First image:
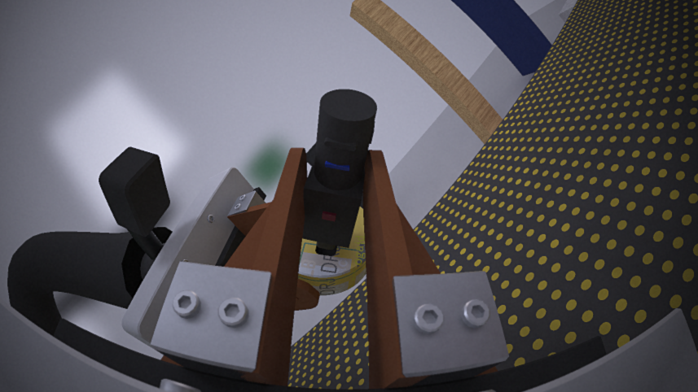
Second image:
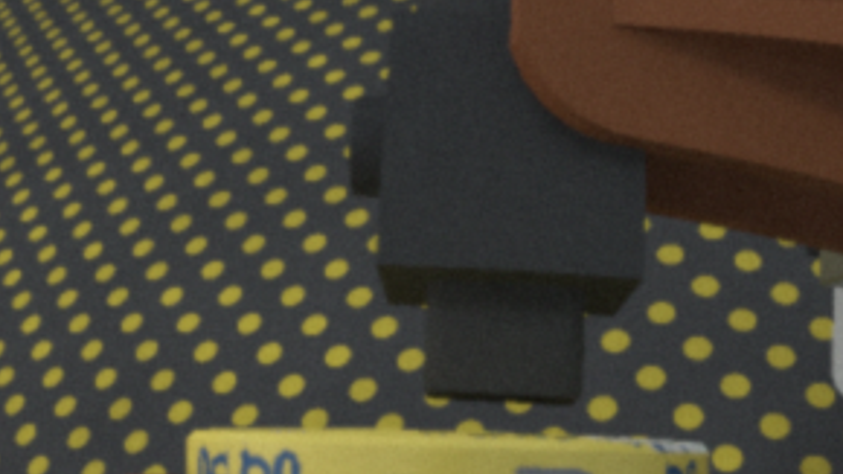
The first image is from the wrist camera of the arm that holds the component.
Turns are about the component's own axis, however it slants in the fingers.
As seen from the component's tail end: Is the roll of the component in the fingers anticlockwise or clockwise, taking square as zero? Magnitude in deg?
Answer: 8.0° clockwise
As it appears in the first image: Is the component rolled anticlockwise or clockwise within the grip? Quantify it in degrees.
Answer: 8.0° clockwise
